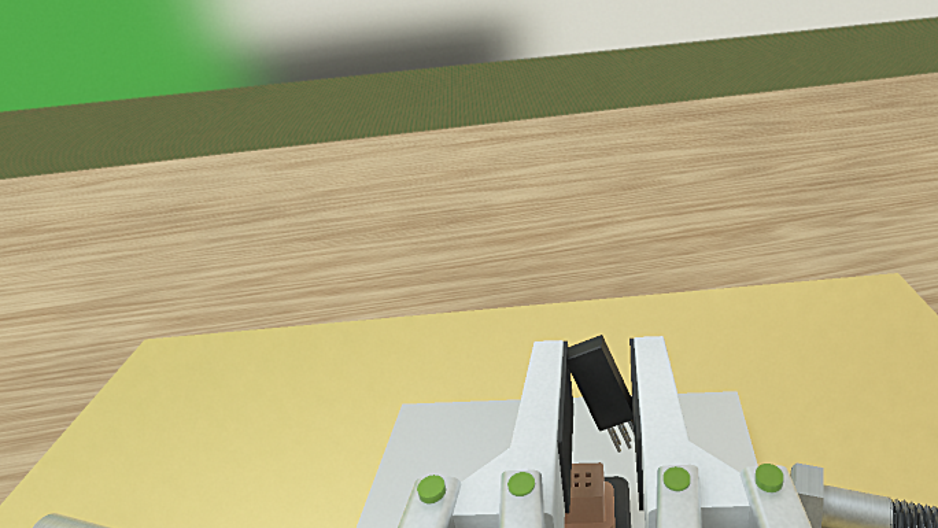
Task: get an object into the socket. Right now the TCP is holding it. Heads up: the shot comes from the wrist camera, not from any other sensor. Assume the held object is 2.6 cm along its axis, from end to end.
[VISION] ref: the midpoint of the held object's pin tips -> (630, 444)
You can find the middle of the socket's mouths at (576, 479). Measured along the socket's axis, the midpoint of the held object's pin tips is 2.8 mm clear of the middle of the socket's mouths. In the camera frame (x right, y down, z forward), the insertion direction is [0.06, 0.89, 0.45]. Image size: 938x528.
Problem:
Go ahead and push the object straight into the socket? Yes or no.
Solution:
No. Tilt the object's back end 20 degrees to the right and 13 degrees nearer to the camera, pivoting on its tip. Shift the object 12.5 mm to the left and 6.5 mm nearer to the camera. Then slide it straight in.
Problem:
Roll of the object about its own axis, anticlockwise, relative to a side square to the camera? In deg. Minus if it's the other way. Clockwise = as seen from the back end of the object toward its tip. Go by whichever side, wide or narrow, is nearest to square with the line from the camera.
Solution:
-15
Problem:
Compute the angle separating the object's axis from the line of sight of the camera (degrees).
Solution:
59 degrees
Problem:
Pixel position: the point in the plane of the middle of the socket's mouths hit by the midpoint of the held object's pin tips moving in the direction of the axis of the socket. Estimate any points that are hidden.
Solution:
(630, 453)
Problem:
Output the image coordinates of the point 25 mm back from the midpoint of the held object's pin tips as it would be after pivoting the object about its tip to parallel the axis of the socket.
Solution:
(626, 357)
